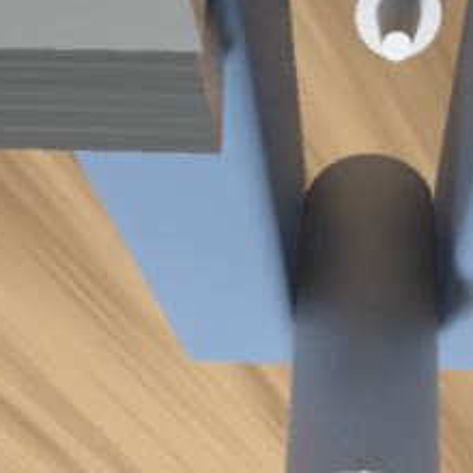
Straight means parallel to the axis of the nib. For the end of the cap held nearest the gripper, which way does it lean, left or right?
right
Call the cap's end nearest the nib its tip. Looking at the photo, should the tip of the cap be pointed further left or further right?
It should be pointed further right.
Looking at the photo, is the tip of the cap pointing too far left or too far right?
It's pointing too far left.
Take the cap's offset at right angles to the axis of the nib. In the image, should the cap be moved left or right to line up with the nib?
Right
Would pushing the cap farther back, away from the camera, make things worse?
Yes
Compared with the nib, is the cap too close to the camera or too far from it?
Too far
